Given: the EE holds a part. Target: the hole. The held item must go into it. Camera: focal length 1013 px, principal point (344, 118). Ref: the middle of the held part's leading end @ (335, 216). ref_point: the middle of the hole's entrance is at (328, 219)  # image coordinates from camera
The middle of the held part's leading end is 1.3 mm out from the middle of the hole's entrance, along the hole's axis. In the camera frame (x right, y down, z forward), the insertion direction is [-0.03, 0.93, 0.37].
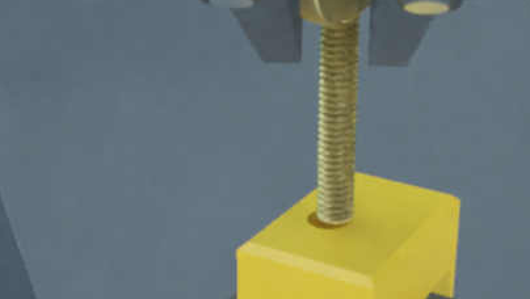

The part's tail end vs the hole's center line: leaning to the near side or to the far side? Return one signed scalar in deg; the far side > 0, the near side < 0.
0

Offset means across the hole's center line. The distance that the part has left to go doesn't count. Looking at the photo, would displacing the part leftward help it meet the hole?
Yes
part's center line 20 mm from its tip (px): (338, 98)
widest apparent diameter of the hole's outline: 44 px
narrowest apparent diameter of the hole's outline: 20 px
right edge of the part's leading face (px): (353, 216)
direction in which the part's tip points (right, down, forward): [-0.03, 0.93, 0.37]
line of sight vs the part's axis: 63°
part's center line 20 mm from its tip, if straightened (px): (338, 98)
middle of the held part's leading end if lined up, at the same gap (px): (328, 211)
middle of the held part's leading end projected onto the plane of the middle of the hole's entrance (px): (334, 223)
